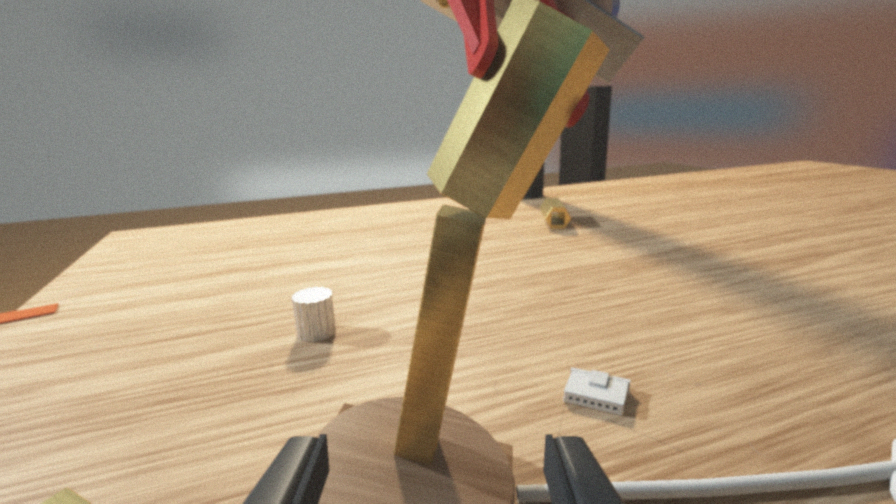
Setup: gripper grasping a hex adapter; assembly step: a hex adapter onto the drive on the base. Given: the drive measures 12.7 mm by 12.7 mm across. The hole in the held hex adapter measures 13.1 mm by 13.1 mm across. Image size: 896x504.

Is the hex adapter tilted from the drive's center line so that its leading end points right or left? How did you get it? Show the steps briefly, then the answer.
Leading end at (468,197)
30 mm back along its center line: (524,92)
If it were straight, that would be at (491,80)
The difference has a component of 34.9 px right
At about 4.06 px/mm, that's 34.9 / 4.06 = 8.6 mm
Its tail end leans asin(8.6 / 30) = 17° that way, so its leading end points left
Answer: Left
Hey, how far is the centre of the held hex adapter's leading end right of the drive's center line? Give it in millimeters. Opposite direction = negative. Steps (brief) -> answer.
Leading end at (468,197), drive at (462,213)
Gap along the axis ≈ 4.3 mm
Pushed straight on, it lands at (465,212)
Its miss has a component of 2.1 px right
Scale that way ≈ 3.72 px/mm
Offset = 2.1 / 3.72 = 0.6 mm
Answer: 0.6
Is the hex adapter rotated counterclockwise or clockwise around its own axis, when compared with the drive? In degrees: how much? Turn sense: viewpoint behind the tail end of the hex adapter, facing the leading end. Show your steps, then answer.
Across its leading end, its midline runs from (428,176) to (507,218)
Matched to the drive, that would run from (428,176) to (507,218)
So it's rolled about 0°
Answer: 0°
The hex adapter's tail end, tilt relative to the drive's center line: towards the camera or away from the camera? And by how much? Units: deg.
Towards, 1°
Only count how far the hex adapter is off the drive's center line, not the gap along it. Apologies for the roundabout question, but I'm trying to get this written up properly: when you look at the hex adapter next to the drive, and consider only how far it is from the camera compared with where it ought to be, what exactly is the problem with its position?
It's too far from the camera
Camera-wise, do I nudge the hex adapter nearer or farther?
nearer
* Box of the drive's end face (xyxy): [435, 203, 487, 225]
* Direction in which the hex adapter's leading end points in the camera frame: [-0.45, 0.82, 0.34]
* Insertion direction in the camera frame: [-0.18, 0.93, 0.33]
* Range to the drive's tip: 12.6 cm
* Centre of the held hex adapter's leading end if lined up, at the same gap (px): (465,198)
